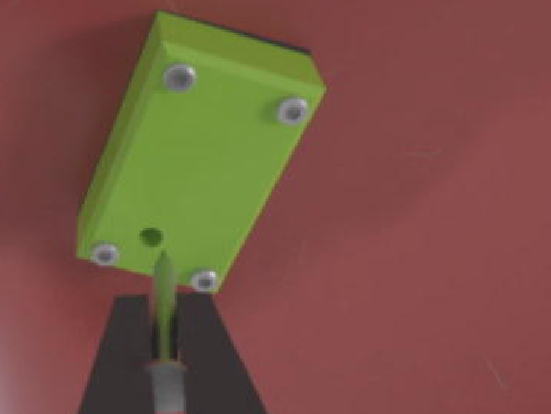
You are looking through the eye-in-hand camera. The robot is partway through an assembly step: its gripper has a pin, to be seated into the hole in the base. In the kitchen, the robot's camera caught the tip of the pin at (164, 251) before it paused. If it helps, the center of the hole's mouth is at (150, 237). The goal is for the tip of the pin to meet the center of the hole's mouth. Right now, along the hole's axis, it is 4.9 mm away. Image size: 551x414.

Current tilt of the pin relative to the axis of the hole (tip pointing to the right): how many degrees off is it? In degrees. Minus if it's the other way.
2

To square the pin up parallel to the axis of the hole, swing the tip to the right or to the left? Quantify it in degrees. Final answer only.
left, 2°
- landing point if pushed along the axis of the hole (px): (162, 236)

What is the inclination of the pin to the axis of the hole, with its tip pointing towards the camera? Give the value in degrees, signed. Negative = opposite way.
-10

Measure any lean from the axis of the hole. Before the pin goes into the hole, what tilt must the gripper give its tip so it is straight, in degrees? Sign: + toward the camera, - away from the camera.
+10°
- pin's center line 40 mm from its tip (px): (165, 380)

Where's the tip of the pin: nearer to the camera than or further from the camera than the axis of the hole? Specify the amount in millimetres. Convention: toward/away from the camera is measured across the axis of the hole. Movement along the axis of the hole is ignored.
0 mm
